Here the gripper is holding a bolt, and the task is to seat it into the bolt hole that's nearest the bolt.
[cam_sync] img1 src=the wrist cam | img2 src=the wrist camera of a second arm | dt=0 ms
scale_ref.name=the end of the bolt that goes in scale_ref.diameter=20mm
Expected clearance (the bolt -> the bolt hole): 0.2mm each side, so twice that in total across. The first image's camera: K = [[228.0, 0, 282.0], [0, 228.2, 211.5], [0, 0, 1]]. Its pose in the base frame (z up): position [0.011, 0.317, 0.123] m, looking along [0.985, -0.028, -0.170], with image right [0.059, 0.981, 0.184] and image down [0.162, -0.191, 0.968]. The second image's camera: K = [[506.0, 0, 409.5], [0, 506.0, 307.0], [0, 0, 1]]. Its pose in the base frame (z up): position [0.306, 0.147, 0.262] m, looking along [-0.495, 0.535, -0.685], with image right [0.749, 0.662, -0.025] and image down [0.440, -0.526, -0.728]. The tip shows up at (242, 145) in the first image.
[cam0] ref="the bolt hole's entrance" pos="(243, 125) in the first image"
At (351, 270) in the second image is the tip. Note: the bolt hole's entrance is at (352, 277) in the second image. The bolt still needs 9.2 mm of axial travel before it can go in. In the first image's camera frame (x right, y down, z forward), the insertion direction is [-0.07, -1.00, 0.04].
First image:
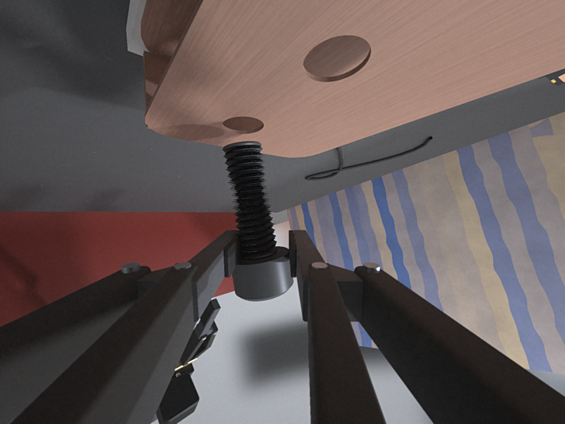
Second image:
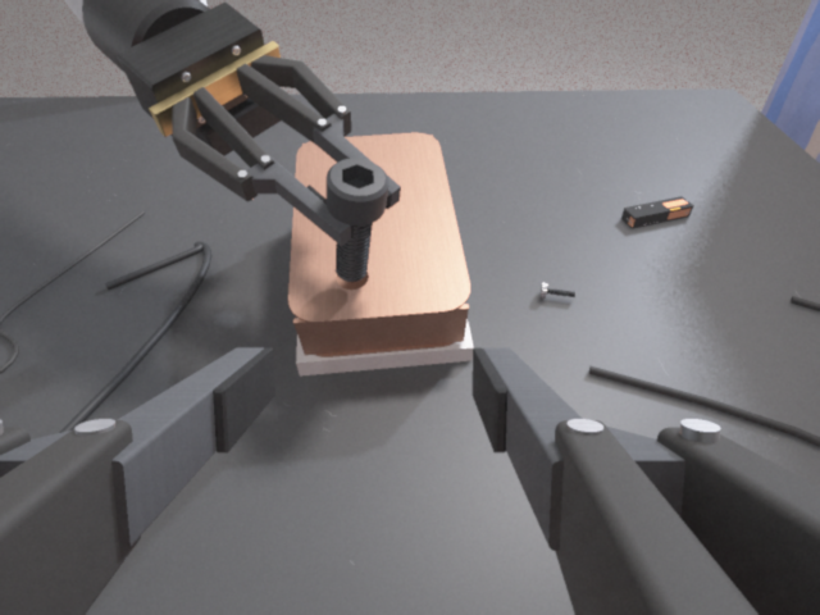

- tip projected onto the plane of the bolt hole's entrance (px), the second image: (352, 279)
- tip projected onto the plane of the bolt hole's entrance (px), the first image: (241, 127)
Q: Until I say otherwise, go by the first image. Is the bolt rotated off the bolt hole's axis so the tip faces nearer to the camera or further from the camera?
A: nearer
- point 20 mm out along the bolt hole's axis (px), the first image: (245, 166)
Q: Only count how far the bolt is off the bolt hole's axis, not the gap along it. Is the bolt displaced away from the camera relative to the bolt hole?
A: Yes
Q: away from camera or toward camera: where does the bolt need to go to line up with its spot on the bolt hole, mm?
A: toward camera, 1.8 mm
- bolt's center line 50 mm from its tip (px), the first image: (257, 243)
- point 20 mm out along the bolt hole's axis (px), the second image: (349, 255)
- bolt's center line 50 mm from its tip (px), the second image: (355, 211)
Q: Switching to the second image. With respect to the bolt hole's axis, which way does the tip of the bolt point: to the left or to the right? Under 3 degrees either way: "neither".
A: left
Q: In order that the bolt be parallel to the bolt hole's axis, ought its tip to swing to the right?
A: yes
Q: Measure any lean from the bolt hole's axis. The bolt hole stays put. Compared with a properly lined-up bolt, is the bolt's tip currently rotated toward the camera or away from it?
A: The tip is rotated 3.6° away from the camera.
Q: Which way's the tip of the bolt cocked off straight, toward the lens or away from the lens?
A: Away
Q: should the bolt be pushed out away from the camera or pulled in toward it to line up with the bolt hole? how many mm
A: pushed out away from the camera, 2.1 mm
